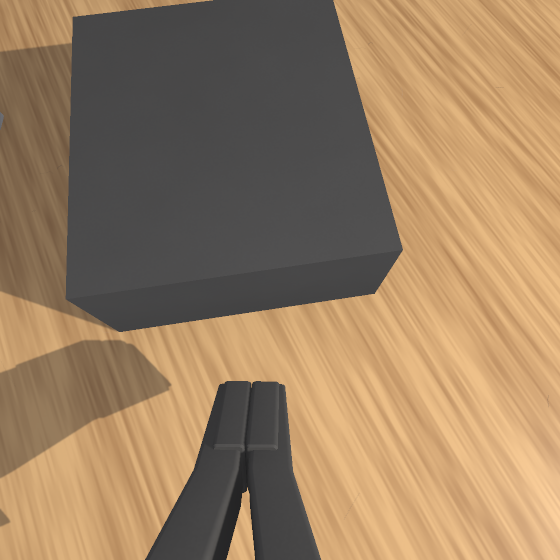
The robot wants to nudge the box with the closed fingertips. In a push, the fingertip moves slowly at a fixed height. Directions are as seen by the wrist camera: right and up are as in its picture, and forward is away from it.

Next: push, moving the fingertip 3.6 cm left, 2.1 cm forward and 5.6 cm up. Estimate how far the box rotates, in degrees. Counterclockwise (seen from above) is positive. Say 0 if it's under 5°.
-14

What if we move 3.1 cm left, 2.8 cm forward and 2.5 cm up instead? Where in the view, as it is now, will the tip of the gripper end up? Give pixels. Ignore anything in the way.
[177, 316]

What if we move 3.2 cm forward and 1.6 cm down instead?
[258, 419]

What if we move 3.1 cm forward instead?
[257, 379]

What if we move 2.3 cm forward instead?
[256, 385]

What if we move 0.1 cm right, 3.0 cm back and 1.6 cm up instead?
[247, 374]
